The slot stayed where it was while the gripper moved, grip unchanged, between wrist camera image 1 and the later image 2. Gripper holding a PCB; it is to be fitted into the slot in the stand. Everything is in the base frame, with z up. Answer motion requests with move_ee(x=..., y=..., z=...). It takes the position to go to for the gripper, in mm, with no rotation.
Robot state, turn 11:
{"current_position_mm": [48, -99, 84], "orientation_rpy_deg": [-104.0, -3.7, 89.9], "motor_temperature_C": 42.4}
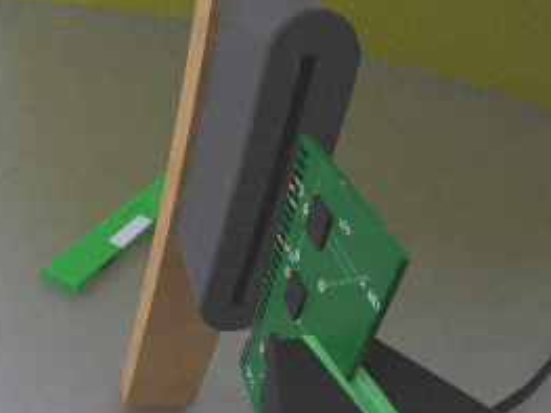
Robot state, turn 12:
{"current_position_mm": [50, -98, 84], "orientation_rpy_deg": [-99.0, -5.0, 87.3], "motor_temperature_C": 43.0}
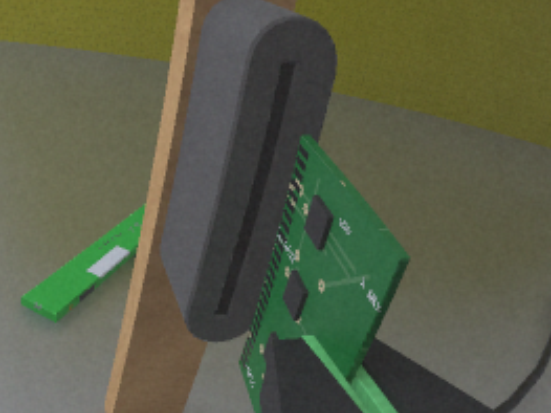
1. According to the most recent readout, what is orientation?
[-99.0, -5.0, 87.3]

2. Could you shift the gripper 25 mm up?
move_ee(x=50, y=-98, z=109)

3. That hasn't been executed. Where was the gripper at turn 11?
[48, -99, 84]
